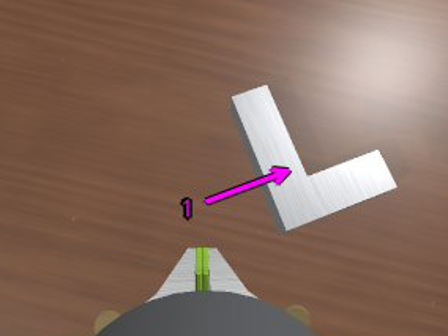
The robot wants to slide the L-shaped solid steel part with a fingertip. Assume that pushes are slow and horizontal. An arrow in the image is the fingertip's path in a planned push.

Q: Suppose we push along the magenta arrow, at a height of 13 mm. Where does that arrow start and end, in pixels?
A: From (207, 201) to (287, 171)

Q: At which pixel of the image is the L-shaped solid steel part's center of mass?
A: (298, 167)

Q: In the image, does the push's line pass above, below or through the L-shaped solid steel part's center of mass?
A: Through it

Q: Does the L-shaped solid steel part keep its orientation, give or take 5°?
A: Yes
